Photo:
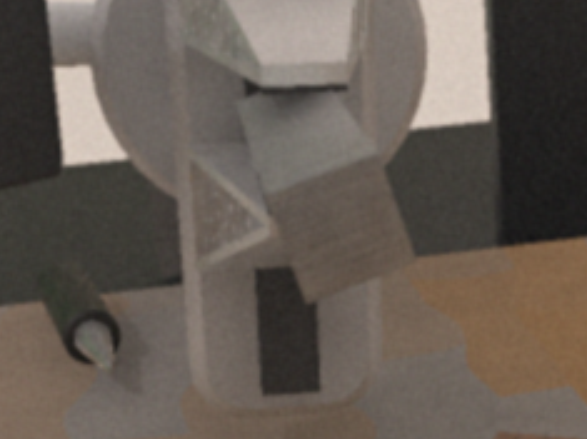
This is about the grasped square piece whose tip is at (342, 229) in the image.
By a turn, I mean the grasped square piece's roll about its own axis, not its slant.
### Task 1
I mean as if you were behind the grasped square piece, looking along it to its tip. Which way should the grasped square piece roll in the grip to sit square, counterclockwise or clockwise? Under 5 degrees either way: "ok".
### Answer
counterclockwise

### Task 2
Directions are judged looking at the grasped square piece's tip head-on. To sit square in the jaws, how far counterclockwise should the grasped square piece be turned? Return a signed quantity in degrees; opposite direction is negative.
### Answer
-18

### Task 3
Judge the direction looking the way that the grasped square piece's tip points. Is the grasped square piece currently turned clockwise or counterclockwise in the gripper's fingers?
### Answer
clockwise
